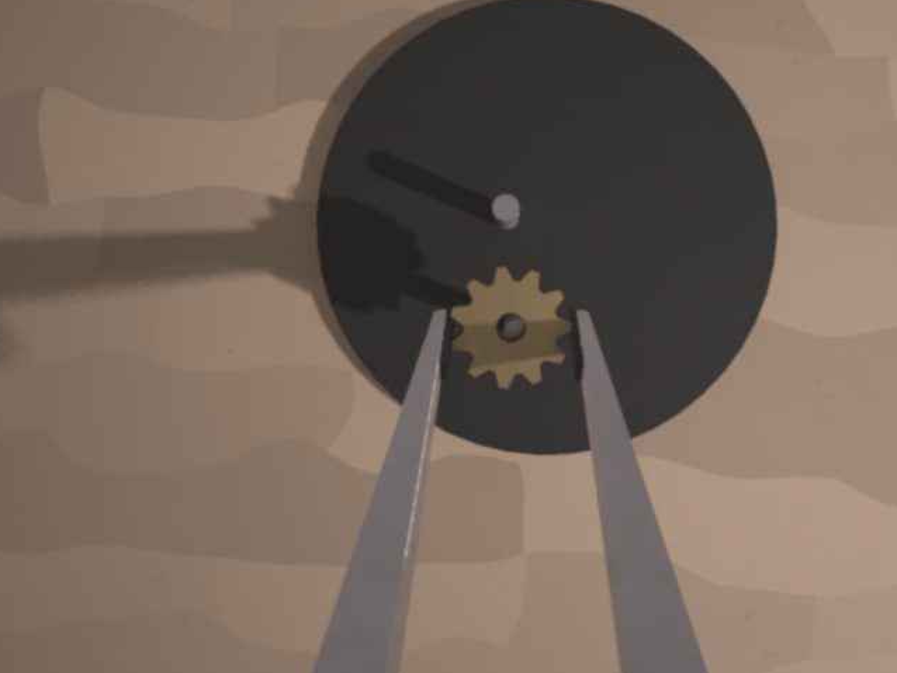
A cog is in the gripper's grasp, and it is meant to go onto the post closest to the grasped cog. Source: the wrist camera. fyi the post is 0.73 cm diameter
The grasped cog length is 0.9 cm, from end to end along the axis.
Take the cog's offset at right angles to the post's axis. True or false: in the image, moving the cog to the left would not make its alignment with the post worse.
False

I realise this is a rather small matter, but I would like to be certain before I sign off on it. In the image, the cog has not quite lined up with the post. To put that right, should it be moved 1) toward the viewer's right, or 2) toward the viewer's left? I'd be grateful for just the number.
1

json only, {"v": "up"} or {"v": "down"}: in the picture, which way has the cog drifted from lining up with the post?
{"v": "up"}

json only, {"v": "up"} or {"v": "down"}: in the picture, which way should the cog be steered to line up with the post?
{"v": "down"}

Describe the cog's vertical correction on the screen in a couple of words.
Move it down
